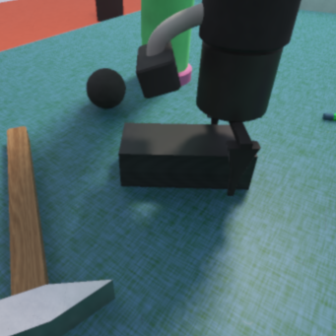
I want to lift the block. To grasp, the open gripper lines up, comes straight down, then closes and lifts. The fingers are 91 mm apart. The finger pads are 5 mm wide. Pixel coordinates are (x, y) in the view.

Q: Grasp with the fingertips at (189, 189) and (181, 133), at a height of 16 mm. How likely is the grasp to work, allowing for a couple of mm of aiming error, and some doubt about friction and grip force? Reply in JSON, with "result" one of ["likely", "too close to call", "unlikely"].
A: {"result": "likely"}
